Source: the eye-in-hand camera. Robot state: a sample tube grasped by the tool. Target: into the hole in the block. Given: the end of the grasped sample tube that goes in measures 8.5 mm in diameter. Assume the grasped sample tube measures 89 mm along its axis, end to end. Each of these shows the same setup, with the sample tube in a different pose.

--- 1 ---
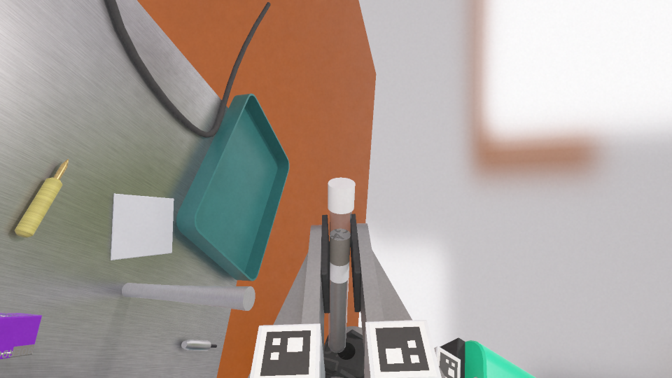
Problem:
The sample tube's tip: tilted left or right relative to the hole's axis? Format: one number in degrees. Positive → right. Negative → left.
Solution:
-3.2
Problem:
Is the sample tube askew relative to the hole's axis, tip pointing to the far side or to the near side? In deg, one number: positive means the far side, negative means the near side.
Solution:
-10.3
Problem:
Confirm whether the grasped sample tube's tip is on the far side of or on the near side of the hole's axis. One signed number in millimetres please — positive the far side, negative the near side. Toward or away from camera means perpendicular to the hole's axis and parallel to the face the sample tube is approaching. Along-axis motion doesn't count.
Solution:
0.5
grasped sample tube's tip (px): (337, 346)
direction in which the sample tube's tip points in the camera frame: [-0.02, 0.89, 0.46]

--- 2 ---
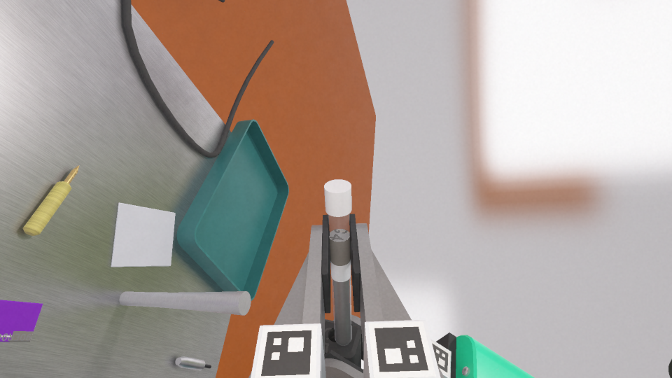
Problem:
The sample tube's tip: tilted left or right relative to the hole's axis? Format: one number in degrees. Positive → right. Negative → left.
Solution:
0.0
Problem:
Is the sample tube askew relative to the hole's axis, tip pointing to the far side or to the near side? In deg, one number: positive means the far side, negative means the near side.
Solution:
0.0
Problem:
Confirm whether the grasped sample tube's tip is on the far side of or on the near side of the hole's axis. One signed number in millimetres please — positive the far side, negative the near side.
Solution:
-2.9
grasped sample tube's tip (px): (343, 339)
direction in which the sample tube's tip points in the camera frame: [0.03, 0.85, 0.52]

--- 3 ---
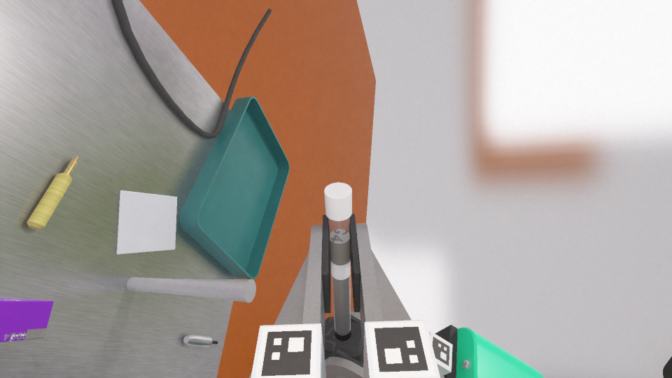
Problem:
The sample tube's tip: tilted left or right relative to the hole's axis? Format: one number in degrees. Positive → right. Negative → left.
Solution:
-0.2
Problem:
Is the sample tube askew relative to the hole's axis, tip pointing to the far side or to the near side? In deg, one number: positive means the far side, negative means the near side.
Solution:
0.0
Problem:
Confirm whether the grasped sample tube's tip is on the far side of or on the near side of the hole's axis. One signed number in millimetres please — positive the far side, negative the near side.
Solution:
0.0
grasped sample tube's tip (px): (342, 328)
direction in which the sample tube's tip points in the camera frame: [0.03, 0.80, 0.60]

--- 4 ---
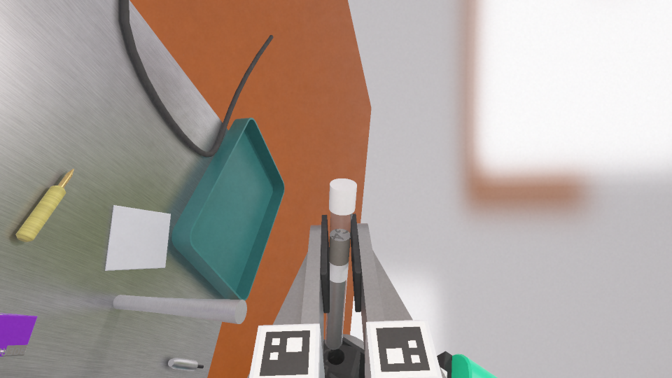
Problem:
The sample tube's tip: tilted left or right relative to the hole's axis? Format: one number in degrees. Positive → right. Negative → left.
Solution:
-2.4
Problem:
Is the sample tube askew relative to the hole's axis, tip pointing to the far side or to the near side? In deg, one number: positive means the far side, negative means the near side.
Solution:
-3.7
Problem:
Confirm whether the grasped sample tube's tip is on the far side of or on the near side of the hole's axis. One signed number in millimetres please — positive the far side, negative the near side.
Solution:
0.6
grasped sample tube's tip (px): (333, 343)
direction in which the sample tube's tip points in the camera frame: [-0.04, 0.87, 0.49]

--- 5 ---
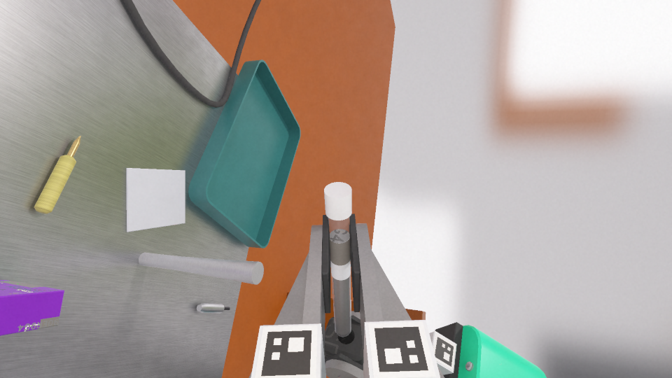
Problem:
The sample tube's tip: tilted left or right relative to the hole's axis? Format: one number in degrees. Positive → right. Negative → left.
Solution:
-0.8
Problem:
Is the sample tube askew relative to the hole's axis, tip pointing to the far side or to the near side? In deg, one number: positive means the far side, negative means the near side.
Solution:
-8.4
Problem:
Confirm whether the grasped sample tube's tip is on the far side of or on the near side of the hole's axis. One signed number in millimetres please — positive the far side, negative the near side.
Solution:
0.7
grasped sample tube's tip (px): (343, 330)
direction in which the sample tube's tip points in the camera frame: [0.03, 0.80, 0.59]
